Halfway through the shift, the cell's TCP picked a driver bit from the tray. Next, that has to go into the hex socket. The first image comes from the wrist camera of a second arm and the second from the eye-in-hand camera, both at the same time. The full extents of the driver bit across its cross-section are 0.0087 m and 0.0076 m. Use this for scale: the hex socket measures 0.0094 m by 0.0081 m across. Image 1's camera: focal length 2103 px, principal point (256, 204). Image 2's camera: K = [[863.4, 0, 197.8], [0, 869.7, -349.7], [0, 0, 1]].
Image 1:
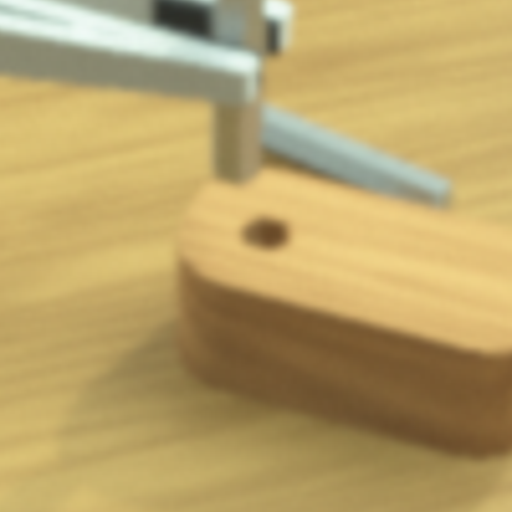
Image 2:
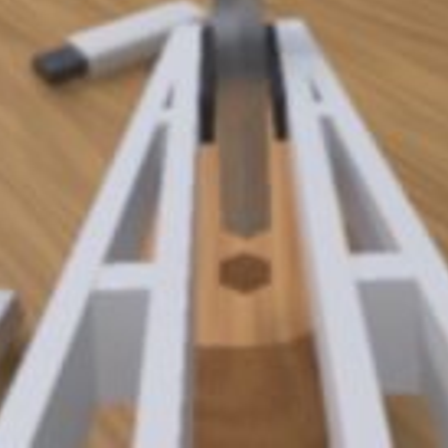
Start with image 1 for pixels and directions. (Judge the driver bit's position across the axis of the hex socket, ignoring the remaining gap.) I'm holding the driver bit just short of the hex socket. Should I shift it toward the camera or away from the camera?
I should shift it toward the camera.
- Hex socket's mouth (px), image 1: (265, 233)
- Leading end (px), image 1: (235, 172)
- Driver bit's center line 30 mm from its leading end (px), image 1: (239, 17)
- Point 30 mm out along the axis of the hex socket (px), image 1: (272, 84)
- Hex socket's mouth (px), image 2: (245, 272)
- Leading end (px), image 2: (246, 222)
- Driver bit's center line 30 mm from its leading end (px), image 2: (238, 21)
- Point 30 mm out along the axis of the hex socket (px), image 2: (236, 79)
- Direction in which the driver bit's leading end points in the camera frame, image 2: [0.04, 1.00, 0.01]
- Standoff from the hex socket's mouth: 1.1 cm
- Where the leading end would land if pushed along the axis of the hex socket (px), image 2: (249, 299)
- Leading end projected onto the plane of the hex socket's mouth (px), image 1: (233, 227)
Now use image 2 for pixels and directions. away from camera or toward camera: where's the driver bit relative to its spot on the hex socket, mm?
toward camera, 6 mm
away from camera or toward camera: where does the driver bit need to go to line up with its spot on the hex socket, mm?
away from camera, 6 mm
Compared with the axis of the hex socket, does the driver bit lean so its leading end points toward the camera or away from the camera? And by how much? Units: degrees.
0 degrees
